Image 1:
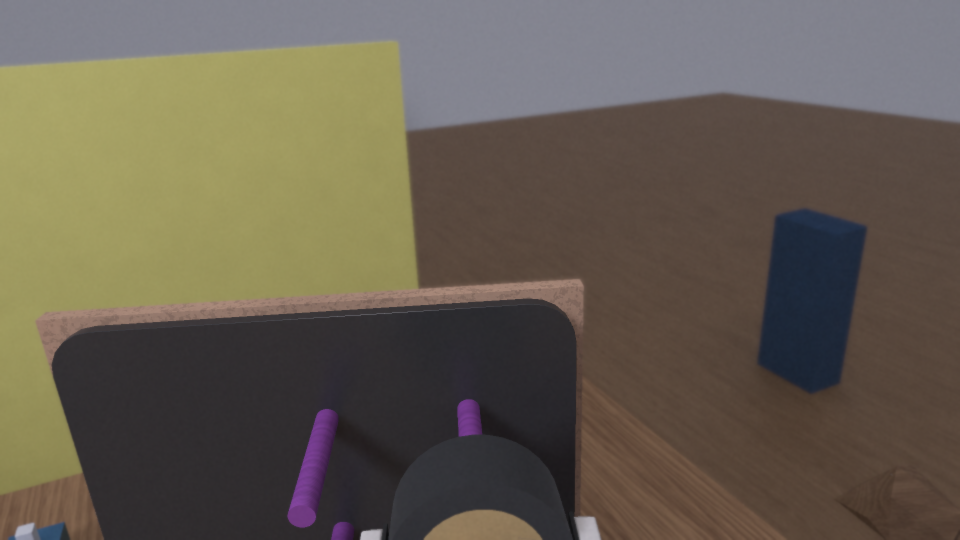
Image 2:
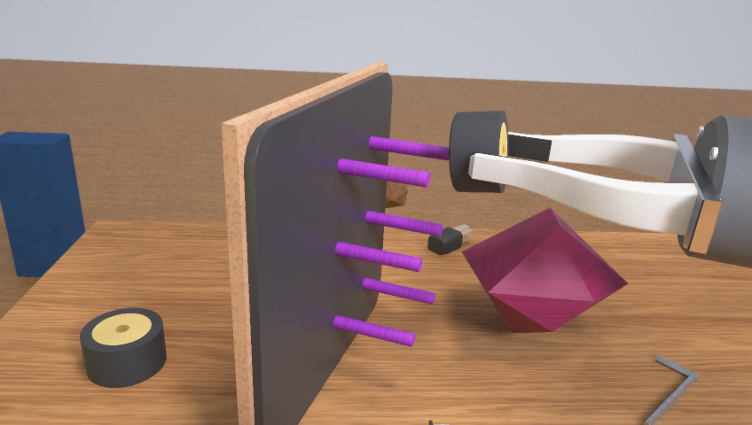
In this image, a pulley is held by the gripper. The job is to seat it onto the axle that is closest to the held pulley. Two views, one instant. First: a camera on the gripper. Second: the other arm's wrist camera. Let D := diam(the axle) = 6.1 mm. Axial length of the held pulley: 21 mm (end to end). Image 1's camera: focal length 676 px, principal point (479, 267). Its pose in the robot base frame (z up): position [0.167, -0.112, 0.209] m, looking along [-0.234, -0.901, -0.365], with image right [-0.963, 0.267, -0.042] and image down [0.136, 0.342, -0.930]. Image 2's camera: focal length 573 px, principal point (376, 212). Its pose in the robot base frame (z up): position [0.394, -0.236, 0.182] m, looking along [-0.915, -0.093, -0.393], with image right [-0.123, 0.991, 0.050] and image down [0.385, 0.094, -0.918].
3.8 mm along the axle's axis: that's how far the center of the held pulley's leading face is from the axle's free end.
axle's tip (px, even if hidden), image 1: (476, 503)
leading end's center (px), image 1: (476, 509)
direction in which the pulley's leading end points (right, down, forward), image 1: [-0.05, -0.22, 0.98]
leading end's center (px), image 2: (457, 152)
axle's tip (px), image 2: (448, 154)
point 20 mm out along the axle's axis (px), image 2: (492, 160)
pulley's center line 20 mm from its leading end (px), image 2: (502, 151)
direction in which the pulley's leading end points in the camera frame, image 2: [-0.94, -0.03, 0.34]
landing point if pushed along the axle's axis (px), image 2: (449, 151)
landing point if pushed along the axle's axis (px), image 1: (475, 498)
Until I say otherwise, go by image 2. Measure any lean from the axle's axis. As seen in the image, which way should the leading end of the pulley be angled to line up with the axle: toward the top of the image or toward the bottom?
top
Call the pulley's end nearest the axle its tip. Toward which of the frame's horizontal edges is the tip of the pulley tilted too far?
Toward the bottom edge
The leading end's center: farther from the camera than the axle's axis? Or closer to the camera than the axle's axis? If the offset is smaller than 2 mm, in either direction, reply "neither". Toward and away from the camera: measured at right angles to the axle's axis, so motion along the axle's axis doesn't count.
neither
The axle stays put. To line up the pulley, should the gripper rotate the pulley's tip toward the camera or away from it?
Rotate the tip 3° toward the camera.
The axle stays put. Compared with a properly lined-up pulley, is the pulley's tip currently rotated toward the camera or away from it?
The tip is rotated 3° away from the camera.
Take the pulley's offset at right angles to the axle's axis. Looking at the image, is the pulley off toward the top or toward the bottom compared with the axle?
It's off toward the top of the image.
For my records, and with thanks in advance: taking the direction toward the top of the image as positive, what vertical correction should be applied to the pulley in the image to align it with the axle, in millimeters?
-1 mm
